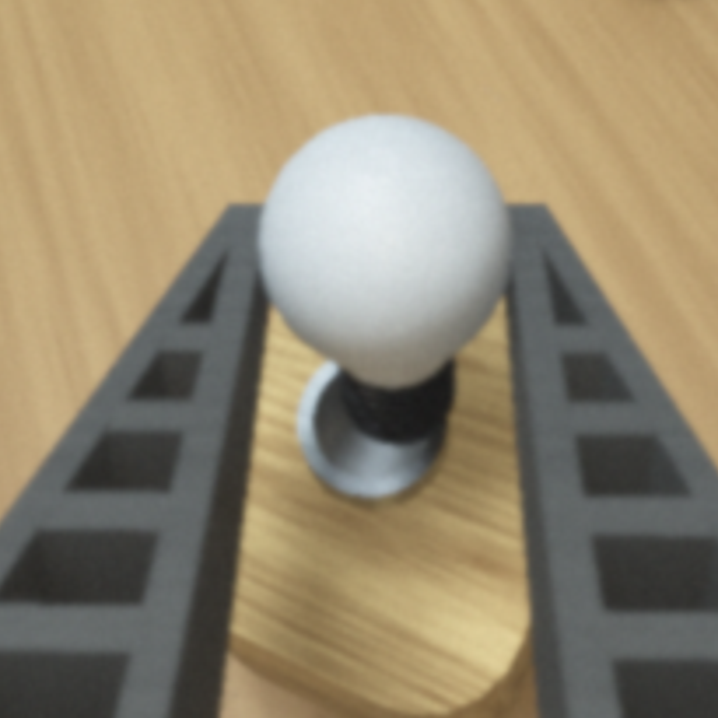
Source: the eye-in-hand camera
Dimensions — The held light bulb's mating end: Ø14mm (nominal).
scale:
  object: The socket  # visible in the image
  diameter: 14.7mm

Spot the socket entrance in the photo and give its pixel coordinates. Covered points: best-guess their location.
(372, 417)
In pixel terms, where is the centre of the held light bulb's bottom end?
(398, 393)
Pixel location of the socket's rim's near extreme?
(385, 477)
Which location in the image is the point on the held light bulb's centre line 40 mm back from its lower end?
(380, 179)
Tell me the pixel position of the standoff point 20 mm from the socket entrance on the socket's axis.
(354, 341)
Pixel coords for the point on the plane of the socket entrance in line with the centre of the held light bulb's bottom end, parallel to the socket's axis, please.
(400, 403)
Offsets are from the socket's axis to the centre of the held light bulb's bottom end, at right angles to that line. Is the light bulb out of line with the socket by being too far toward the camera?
No
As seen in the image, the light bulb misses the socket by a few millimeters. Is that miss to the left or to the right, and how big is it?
To the right, 3.6 mm
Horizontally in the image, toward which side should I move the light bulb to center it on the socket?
The left.
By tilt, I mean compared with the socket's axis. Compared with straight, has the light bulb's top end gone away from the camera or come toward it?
Away
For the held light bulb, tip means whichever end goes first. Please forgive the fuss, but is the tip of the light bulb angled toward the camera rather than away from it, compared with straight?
Yes
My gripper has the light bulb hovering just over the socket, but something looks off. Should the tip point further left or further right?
Further right.
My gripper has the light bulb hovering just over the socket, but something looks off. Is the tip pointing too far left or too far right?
Too far left.
